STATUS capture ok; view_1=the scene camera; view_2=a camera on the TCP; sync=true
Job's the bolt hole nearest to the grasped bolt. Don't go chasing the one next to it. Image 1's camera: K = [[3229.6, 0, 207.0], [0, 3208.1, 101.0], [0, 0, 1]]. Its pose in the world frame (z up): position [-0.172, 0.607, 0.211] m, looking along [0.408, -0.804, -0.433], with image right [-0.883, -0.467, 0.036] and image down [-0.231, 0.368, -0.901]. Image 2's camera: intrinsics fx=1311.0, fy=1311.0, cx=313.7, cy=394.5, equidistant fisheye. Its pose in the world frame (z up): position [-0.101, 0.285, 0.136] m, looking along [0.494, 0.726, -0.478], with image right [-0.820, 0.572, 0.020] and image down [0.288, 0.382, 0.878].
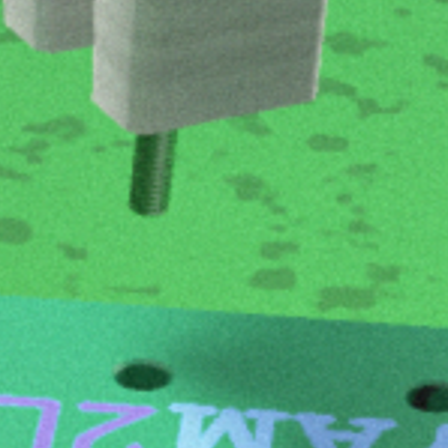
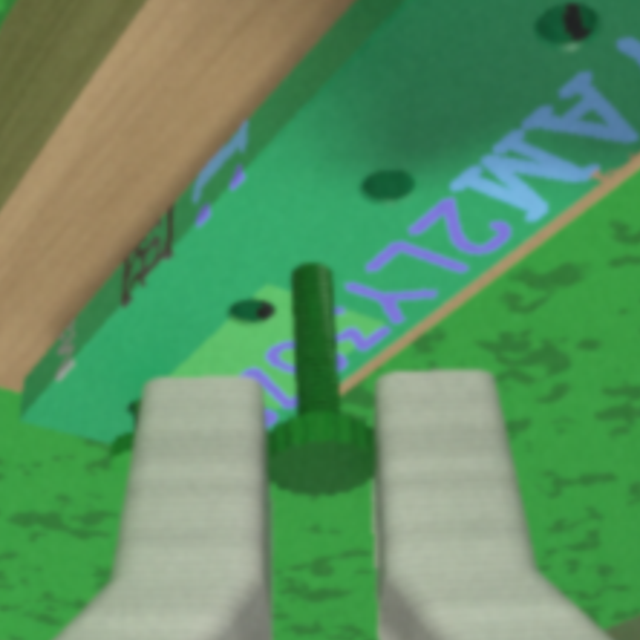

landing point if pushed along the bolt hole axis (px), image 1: (144,327)
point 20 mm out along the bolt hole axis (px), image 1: (148,186)
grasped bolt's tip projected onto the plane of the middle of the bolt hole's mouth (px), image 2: (309,163)
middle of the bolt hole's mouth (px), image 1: (142,374)
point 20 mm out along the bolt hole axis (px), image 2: (400,361)
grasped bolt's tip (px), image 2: (311,274)
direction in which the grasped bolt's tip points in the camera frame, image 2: [-0.04, -0.84, 0.54]
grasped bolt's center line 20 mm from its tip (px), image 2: (321,464)

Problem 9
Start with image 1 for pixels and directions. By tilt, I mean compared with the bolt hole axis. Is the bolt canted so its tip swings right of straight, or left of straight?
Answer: Left

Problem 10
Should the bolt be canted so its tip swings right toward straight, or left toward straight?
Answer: Right
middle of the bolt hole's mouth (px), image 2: (389,188)
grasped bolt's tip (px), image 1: (148,208)
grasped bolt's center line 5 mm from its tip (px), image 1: (153,161)

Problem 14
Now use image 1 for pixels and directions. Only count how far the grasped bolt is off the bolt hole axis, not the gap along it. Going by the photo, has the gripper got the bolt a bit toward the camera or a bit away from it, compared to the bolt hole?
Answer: A bit away from the camera, 9 mm.

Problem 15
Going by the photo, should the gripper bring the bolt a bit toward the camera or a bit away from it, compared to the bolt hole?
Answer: A bit toward the camera, 9 mm.
